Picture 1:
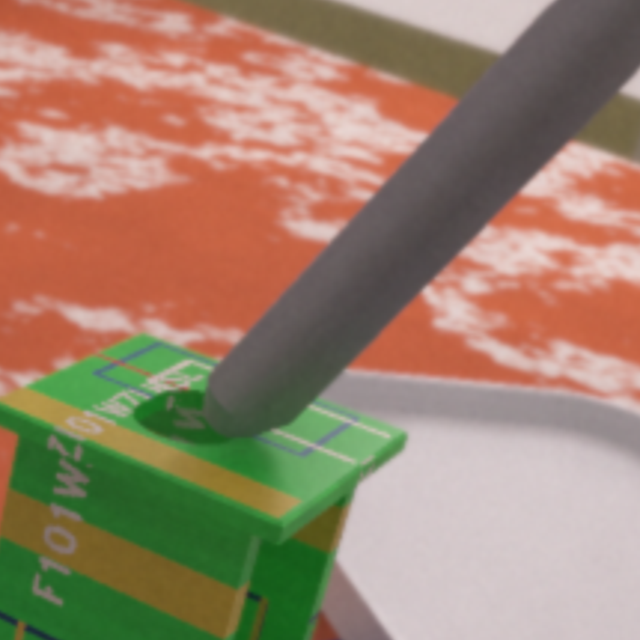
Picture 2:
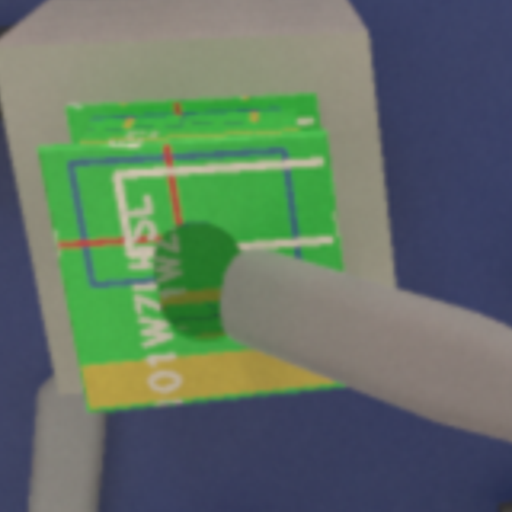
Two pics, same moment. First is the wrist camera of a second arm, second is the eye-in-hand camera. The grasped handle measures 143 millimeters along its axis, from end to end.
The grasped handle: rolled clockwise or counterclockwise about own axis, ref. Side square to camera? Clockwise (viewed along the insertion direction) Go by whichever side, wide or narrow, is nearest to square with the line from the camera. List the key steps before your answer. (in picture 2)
Across its leading end, its midline runs from [234, 320] to [243, 263]
Square to the camera, that would run from [229, 319] to [248, 264]
So it's rolled about 11° counterclockwise
Answer: Counterclockwise

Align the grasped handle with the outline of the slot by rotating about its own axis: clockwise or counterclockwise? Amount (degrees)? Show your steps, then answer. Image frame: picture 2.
Across its leading end, its midline runs from [234, 320] to [243, 263]
Matched to the slot, that would run from [243, 319] to [234, 263]
So it's rolled about 18° clockwise
Answer: Counterclockwise, 18°

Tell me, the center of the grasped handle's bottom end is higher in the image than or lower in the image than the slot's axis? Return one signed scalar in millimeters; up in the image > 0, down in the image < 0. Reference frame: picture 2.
-1.2

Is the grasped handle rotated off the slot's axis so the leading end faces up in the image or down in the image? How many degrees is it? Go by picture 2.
Down, 2°

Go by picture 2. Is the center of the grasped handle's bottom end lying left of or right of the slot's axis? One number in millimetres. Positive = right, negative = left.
4.6
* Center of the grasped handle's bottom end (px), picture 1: [229, 421]
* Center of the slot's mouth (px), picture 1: [193, 416]
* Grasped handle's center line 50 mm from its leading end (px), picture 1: [563, 70]
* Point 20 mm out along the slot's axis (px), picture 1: [235, 247]
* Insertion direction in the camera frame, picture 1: [-0.15, 0.89, 0.42]
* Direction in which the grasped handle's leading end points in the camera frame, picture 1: [-0.51, 0.64, 0.57]
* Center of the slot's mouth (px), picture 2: [201, 283]
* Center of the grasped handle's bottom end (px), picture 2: [239, 291]
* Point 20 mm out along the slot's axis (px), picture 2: [197, 323]
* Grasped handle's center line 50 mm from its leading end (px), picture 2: [444, 363]
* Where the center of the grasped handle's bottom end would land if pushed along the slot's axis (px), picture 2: [239, 289]
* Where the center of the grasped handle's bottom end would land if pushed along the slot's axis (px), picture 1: [225, 433]

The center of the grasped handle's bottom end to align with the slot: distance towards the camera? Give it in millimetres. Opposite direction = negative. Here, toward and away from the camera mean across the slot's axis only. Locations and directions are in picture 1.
-2.8
